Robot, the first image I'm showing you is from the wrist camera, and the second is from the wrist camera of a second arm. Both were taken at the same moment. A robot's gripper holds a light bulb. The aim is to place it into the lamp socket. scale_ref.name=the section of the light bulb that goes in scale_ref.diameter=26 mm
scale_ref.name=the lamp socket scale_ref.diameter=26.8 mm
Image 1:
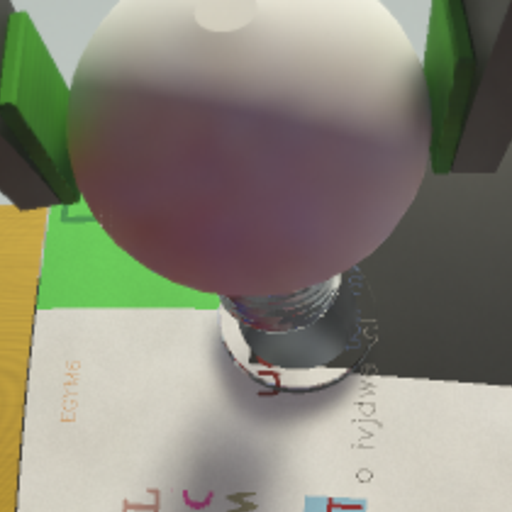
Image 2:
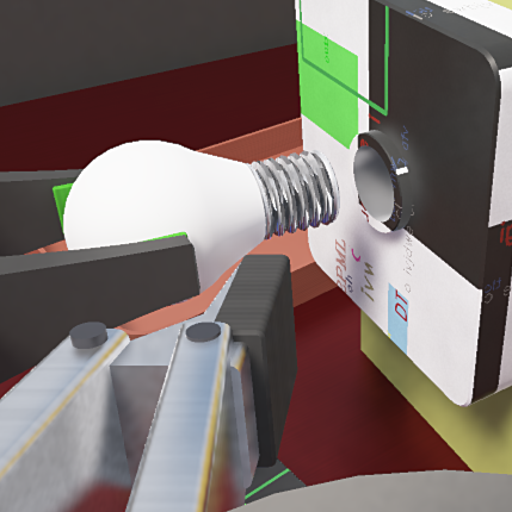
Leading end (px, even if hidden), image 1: (278, 277)
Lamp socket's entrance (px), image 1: (297, 312)
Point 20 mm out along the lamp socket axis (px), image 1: (297, 280)
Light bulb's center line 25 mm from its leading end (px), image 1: (268, 222)
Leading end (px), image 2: (324, 186)
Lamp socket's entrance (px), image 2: (373, 184)
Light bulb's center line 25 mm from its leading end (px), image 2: (253, 202)
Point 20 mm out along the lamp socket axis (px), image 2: (321, 198)
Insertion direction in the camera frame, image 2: [0.83, -0.29, 0.47]
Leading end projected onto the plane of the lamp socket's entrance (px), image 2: (366, 174)
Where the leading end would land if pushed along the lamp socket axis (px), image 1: (279, 304)
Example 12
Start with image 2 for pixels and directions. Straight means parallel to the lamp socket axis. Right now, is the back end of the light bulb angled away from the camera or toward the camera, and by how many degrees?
Away from the camera, 2.0 degrees
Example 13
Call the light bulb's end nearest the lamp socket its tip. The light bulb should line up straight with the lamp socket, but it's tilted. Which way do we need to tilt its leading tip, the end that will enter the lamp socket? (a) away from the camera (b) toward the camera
a
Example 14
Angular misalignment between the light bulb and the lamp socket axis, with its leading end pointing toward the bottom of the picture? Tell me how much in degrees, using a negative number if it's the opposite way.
2.8
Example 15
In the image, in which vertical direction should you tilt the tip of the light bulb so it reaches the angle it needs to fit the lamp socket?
Up
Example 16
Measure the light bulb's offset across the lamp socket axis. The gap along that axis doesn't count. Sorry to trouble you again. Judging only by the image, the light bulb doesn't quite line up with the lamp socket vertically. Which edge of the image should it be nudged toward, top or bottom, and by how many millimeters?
Bottom, 3.7 mm
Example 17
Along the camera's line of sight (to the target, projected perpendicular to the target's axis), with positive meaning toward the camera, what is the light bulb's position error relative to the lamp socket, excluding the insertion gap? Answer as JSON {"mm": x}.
{"mm": -2.4}
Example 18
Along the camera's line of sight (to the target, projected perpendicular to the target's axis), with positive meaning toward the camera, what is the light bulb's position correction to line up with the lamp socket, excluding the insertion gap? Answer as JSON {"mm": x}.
{"mm": 2.4}
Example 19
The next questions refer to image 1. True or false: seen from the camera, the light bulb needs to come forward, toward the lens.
True
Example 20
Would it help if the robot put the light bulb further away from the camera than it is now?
No
